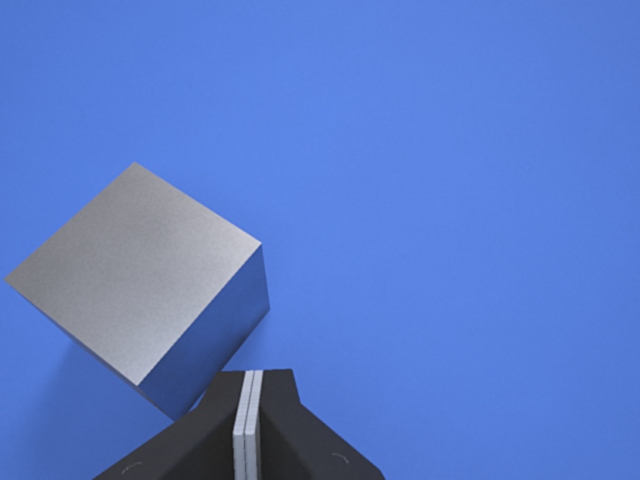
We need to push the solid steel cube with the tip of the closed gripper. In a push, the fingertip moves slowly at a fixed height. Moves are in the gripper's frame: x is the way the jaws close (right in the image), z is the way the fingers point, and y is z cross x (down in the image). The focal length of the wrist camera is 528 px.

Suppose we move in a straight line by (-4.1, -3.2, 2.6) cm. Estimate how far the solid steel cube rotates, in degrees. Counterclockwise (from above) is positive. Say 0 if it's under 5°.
-27

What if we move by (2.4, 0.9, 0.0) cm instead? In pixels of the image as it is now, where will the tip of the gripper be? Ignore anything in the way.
(341, 434)

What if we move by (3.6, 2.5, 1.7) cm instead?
(371, 449)
